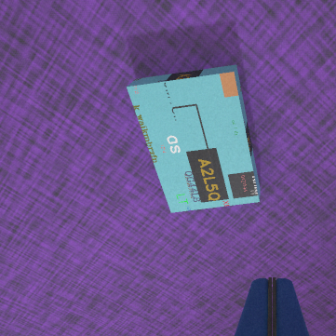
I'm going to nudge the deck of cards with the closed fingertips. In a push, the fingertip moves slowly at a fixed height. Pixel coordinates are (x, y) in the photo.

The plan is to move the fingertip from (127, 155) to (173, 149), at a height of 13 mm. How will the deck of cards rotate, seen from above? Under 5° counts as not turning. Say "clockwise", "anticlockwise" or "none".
none
